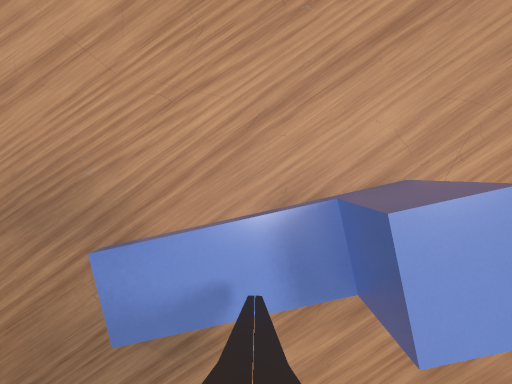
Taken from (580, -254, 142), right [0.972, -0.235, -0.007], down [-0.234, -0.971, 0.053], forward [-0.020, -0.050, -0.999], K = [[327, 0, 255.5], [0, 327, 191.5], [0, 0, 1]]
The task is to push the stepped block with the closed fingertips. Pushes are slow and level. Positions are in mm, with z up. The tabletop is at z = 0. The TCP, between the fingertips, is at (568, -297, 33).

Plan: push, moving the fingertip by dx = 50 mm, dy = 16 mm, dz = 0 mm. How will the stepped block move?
It slides along with almost no turn.

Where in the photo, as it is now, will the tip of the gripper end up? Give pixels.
(388, 227)
